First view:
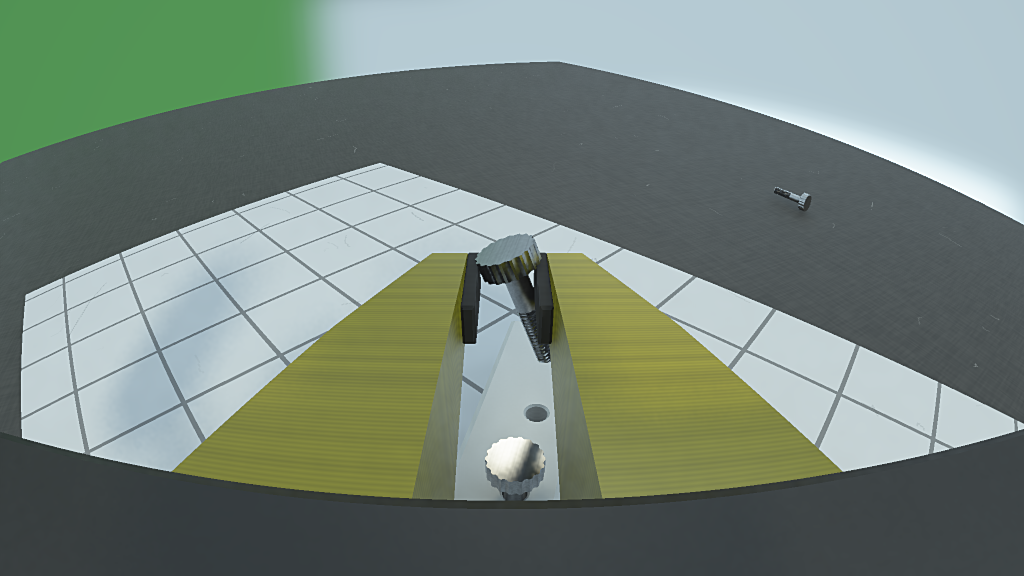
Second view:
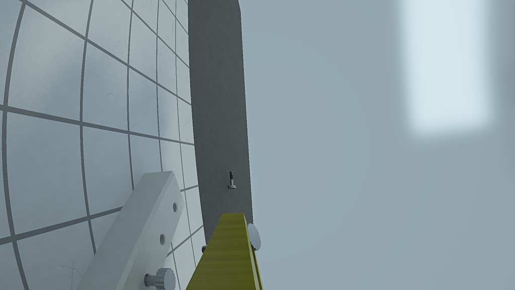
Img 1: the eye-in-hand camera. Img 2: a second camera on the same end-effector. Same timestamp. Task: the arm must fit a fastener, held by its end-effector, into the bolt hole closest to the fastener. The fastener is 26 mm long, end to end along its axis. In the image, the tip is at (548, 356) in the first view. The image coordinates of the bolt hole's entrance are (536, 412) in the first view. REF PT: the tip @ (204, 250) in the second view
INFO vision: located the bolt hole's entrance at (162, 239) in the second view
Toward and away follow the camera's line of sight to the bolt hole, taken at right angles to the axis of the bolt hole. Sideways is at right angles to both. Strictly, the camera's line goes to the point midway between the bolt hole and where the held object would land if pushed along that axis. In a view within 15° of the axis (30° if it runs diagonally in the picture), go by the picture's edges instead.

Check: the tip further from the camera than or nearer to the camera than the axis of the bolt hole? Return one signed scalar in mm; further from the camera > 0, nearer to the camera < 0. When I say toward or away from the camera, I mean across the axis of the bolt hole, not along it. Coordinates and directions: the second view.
-1.4
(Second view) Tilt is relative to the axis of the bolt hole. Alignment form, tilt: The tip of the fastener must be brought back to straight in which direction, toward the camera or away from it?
The tip must be brought back 17° toward the camera.
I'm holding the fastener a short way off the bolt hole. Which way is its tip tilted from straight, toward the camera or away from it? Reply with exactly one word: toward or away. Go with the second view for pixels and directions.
away
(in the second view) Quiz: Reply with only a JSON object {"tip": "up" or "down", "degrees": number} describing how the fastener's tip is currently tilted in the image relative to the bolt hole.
{"tip": "down", "degrees": 12}
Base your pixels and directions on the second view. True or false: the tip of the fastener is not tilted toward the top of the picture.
True
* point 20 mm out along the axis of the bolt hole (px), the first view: (539, 348)
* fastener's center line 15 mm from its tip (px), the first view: (524, 298)
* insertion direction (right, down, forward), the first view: [0.00, 0.86, 0.52]
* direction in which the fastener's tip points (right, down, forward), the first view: [0.35, 0.82, 0.45]
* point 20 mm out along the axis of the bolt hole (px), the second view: (200, 239)
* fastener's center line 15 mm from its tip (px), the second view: (231, 243)
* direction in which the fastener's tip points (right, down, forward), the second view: [-0.88, 0.39, 0.27]
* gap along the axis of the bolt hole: 22.2 mm
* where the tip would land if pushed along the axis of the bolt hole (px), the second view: (161, 250)
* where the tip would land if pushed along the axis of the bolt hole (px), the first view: (543, 428)
